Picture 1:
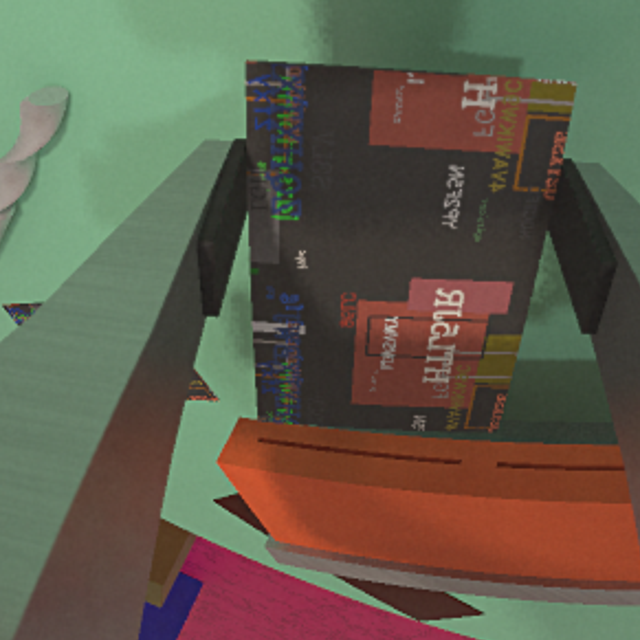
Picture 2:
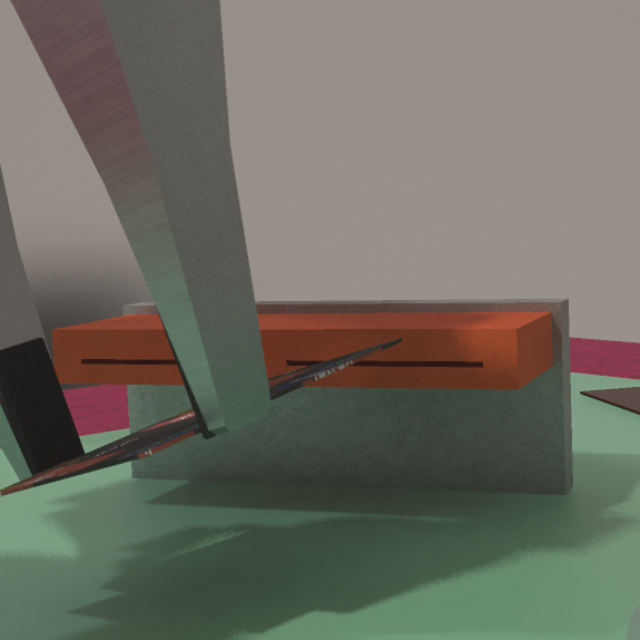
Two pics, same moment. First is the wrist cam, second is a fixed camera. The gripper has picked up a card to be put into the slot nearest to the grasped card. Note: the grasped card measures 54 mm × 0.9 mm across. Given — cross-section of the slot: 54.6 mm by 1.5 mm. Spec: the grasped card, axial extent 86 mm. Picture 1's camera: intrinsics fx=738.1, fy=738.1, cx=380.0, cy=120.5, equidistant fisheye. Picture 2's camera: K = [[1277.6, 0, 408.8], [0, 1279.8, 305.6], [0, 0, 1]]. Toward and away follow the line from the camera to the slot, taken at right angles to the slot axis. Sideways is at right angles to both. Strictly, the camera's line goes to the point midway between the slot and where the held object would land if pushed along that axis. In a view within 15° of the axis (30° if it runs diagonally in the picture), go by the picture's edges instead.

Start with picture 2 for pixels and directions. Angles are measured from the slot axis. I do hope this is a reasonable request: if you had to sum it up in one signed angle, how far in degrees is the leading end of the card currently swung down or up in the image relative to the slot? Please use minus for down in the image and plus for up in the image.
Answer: +2.0°
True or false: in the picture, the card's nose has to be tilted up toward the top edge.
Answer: False
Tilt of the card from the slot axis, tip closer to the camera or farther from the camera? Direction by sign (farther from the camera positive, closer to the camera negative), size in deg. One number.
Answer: -18.7
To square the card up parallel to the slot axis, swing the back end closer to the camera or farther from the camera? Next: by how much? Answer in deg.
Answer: 18.7 degrees closer
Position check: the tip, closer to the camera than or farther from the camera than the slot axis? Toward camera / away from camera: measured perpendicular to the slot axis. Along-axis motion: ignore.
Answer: Farther
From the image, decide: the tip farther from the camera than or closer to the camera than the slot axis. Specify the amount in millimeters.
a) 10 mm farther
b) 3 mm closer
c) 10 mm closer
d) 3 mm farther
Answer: a
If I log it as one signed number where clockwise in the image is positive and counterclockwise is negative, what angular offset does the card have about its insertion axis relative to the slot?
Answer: -16.9°
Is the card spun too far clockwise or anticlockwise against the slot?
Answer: anticlockwise
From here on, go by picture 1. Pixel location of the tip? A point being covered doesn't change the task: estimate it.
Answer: [378, 428]
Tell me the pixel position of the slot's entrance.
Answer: [353, 452]
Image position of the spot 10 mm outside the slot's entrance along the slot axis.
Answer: [342, 429]
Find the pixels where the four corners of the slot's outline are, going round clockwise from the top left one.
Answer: [262, 437], [458, 459], [457, 464], [260, 442]
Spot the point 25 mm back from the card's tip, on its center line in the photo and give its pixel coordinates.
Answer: [386, 350]
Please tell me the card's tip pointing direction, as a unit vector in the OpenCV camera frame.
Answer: [-0.07, 0.89, 0.44]
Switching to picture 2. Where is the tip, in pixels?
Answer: [321, 363]
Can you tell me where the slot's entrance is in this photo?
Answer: [382, 363]
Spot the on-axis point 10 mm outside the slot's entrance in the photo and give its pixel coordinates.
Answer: [369, 369]
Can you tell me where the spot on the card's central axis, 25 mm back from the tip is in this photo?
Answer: [257, 391]
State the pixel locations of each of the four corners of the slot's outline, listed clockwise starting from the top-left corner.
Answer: [289, 360], [479, 361], [480, 367], [289, 365]
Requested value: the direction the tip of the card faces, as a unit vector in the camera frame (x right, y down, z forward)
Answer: [0.56, -0.23, 0.80]
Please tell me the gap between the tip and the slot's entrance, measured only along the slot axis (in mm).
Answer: 15
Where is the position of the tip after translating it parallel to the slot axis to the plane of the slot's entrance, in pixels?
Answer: [342, 356]
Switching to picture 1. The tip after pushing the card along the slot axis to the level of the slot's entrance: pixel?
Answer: [393, 463]
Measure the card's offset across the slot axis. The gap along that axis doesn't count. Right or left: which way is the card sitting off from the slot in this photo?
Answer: right
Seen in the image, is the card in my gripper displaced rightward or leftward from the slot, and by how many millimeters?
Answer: Rightward, 8 mm
